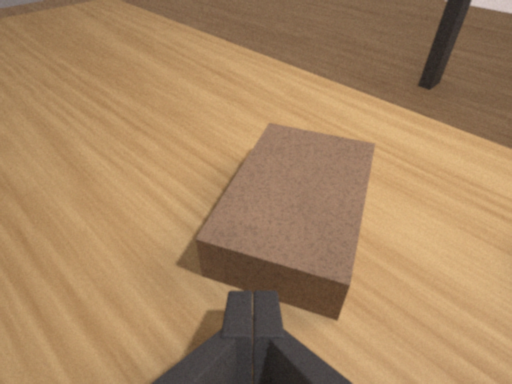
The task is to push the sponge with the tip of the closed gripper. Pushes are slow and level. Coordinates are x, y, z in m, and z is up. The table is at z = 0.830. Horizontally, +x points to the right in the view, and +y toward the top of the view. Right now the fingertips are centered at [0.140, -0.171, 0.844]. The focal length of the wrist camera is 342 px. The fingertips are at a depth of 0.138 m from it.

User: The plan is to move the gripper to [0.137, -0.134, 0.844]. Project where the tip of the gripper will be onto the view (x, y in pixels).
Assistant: [247, 245]

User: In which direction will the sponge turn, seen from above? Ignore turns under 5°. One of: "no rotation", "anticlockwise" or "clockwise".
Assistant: clockwise

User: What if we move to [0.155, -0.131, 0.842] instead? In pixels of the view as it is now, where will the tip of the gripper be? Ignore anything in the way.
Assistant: [283, 243]
